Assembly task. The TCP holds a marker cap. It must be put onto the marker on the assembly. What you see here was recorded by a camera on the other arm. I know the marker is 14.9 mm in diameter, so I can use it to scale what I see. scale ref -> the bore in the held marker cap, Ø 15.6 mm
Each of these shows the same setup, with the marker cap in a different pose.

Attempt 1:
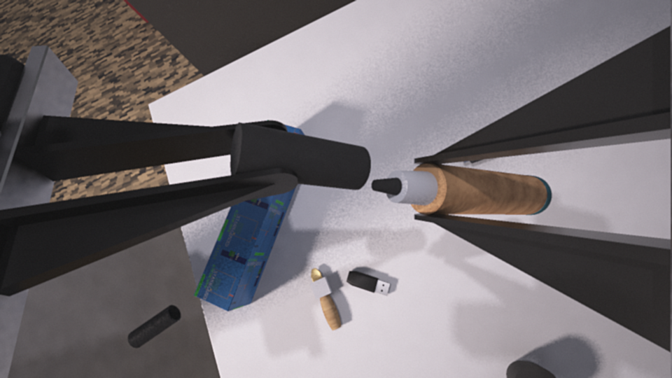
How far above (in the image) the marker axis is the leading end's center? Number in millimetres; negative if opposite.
6.3

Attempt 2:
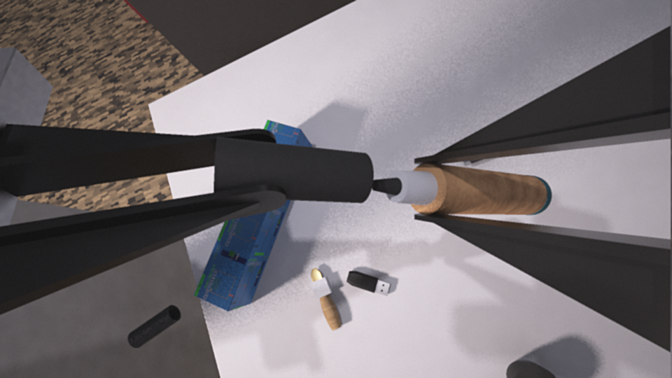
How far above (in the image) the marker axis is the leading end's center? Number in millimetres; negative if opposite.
2.3
